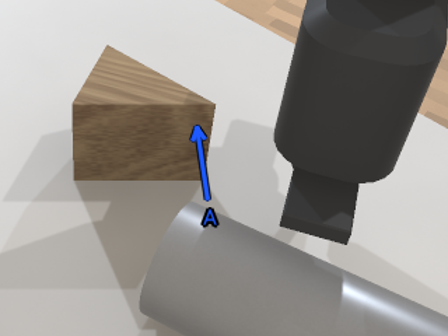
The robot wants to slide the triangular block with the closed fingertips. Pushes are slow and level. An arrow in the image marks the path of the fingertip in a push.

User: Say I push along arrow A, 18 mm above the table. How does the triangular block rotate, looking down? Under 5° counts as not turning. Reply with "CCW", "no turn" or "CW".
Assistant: CCW
